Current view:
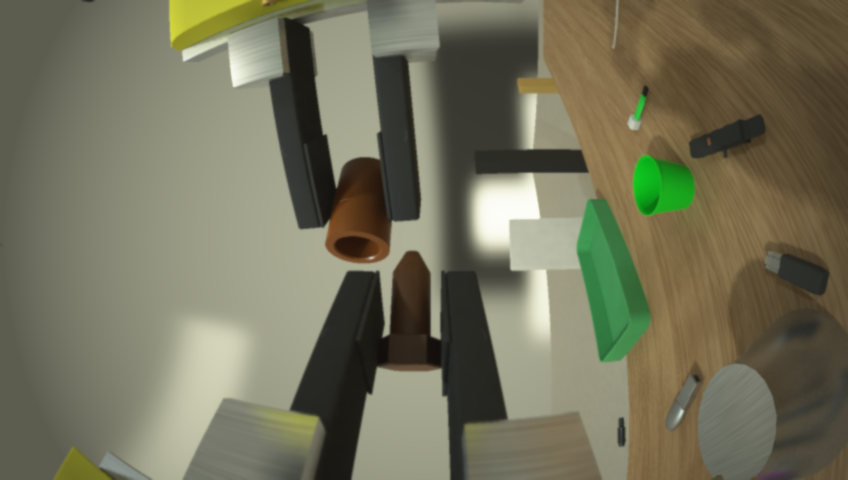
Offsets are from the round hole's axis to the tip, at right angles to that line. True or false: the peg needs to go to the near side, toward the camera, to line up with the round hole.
False
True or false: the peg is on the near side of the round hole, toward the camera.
True
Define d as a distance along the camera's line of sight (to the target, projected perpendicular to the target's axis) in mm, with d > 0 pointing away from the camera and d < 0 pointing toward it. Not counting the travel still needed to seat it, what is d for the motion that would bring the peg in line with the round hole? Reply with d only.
5.5
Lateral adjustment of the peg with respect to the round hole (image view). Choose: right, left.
Left
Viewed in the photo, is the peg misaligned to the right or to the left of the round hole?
Right
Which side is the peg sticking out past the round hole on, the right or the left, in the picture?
right
